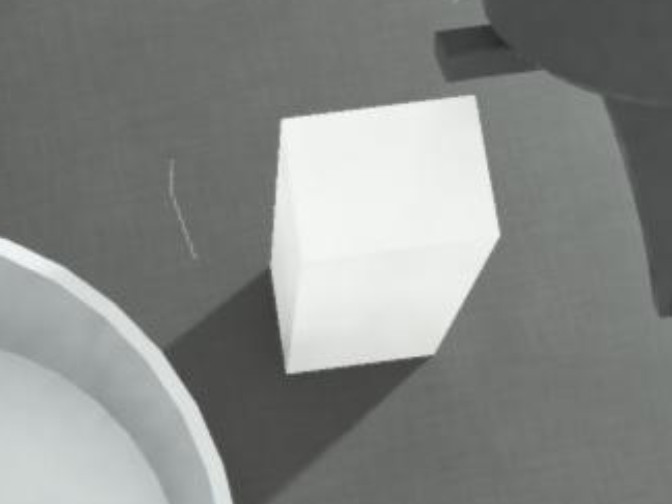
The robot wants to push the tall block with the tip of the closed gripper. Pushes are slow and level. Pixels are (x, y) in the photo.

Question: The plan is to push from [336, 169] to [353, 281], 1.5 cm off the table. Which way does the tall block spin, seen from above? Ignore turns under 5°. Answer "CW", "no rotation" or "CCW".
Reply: no rotation

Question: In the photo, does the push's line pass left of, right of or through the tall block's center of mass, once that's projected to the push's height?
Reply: Through it

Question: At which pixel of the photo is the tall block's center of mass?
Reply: [368, 252]

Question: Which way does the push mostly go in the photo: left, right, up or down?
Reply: down
